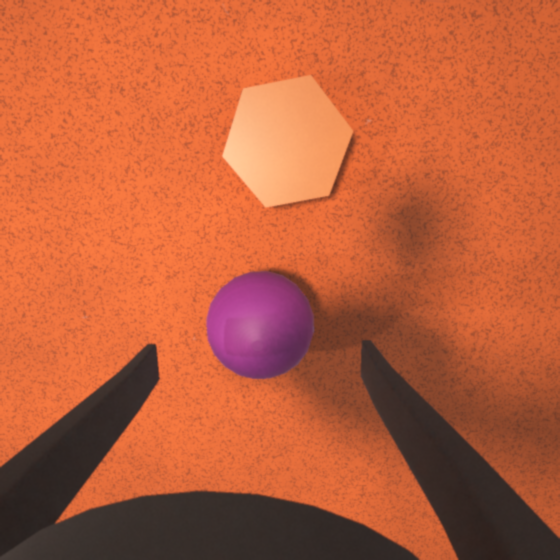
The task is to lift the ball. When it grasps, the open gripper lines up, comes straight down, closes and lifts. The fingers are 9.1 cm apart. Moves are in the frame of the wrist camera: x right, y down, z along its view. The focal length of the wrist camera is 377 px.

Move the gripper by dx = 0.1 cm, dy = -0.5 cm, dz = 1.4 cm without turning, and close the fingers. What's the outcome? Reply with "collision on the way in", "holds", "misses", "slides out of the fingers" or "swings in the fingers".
misses

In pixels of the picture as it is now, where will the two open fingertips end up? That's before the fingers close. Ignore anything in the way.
(169, 346) and (357, 343)

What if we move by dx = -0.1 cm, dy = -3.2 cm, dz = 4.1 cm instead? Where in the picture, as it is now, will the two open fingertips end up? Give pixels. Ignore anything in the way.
(180, 289) and (343, 286)
